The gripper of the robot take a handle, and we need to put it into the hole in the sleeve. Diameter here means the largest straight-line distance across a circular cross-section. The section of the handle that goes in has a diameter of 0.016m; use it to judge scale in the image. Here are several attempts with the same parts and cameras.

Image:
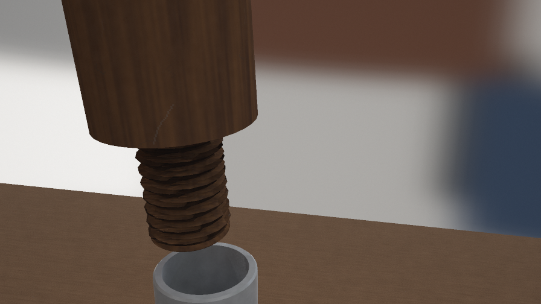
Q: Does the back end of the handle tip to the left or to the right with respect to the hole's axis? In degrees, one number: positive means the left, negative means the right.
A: 3.3

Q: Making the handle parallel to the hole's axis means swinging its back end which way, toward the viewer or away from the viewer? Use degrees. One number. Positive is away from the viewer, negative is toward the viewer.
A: 3.6

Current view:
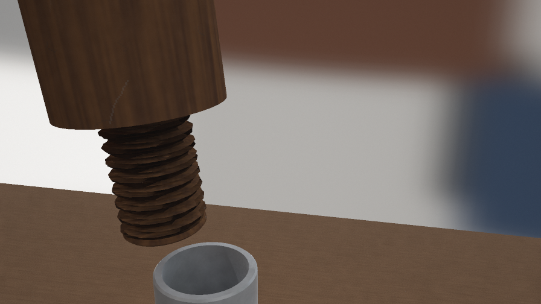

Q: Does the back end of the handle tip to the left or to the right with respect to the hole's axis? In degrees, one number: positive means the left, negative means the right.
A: 5.5

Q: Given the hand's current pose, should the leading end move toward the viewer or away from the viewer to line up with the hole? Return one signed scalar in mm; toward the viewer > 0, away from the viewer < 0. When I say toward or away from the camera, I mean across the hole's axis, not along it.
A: -1.6

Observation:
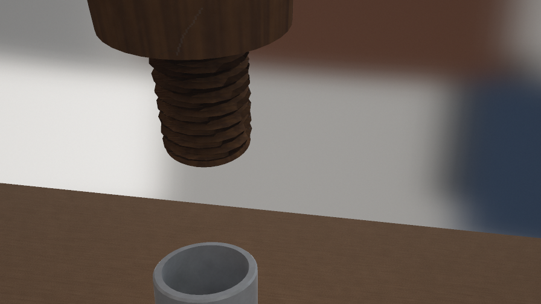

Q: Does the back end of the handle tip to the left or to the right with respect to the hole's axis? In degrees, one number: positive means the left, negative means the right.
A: 2.6

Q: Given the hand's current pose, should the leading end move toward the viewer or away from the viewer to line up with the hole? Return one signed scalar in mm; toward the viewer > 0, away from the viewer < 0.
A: -0.5

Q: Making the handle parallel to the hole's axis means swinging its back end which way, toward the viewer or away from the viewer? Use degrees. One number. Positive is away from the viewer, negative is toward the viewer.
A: 19.7
